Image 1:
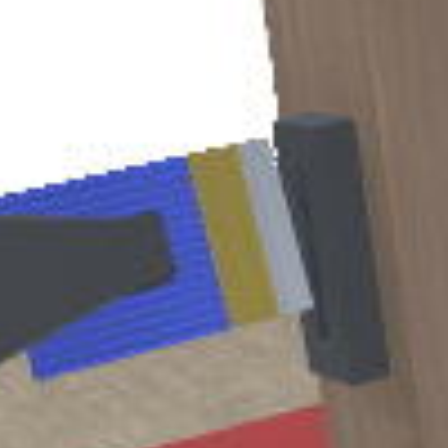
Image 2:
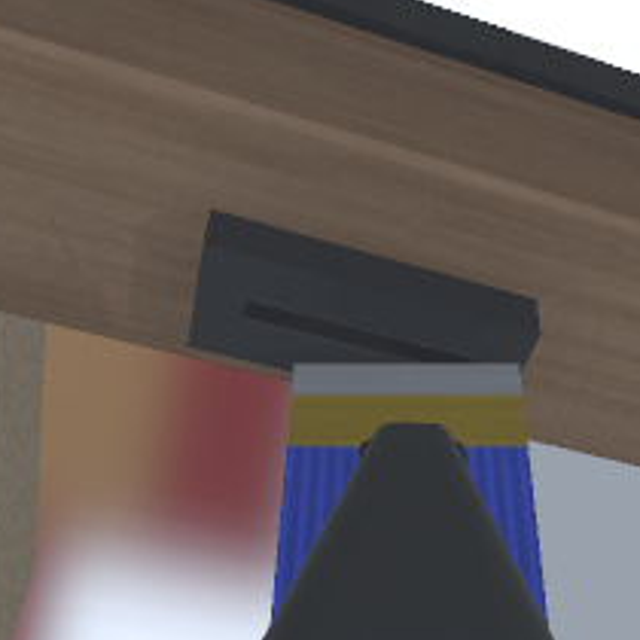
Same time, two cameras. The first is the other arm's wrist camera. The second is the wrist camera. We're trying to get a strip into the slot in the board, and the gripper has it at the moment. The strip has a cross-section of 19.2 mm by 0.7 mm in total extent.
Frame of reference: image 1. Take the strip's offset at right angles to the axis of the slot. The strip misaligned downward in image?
No
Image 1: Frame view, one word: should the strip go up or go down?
down
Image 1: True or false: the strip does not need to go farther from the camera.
False
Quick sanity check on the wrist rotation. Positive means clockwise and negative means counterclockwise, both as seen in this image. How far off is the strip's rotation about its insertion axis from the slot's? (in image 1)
-16°
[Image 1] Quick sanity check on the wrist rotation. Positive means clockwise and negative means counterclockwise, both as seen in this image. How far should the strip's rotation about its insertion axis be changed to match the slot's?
16°
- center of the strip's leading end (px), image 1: [289, 221]
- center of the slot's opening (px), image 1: [310, 253]
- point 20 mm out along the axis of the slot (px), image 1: [146, 298]
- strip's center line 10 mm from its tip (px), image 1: [207, 241]
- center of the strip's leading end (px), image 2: [406, 367]
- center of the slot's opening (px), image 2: [362, 340]
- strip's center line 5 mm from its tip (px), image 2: [407, 406]
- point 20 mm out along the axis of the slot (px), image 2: [351, 509]
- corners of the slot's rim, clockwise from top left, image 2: [247, 302], [476, 361], [469, 376], [244, 318]
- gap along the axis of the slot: 2 mm
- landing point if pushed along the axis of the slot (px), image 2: [407, 353]
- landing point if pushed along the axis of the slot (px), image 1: [305, 217]
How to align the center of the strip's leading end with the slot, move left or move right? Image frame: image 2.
left
